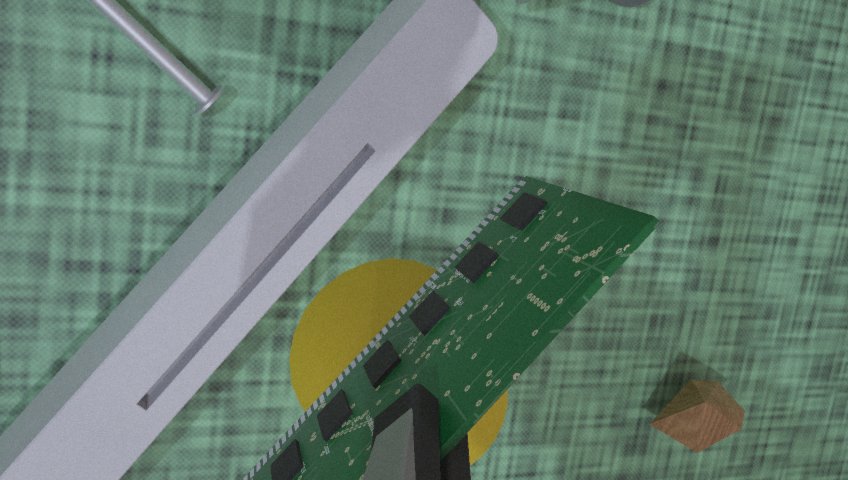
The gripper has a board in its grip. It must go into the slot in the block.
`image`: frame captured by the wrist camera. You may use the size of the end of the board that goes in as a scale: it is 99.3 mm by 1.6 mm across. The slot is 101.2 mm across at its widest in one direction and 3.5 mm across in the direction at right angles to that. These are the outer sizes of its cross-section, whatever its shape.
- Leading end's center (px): [374, 342]
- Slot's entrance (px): [258, 274]
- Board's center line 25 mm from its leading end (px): [396, 381]
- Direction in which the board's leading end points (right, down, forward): [-0.23, -0.18, 0.96]
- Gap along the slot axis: 71.2 mm
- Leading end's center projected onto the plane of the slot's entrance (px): [297, 260]
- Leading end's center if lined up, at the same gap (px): [322, 363]
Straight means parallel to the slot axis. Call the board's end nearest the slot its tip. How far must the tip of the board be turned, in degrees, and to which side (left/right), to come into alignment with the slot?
8.8 degrees, left
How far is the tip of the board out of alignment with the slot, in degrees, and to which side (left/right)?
8.8 degrees, right
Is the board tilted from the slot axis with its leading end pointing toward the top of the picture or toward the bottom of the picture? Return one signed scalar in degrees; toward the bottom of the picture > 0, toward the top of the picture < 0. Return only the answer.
3.5
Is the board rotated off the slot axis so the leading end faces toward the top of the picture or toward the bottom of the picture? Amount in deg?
Down, 3.5°
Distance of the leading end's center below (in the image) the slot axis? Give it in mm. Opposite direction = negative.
-3.2
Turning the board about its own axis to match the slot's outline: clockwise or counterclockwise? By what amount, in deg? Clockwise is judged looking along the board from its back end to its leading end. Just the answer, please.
Counterclockwise, 0.8°
